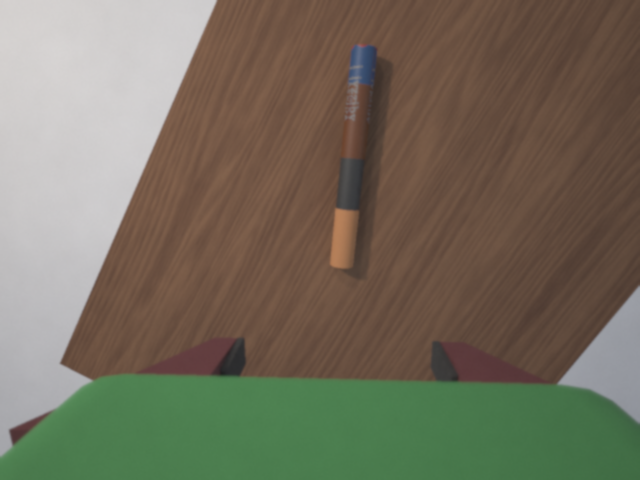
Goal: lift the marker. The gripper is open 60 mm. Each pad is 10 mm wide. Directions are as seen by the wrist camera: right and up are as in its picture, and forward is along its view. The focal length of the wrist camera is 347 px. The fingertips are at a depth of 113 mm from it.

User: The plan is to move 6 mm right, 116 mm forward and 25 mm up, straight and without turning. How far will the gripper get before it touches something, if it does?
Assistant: All the way

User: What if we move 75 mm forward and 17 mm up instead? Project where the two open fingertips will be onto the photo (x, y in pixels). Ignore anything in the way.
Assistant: [275, 274] and [386, 275]

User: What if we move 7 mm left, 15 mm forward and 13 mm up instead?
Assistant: [235, 301] and [398, 303]
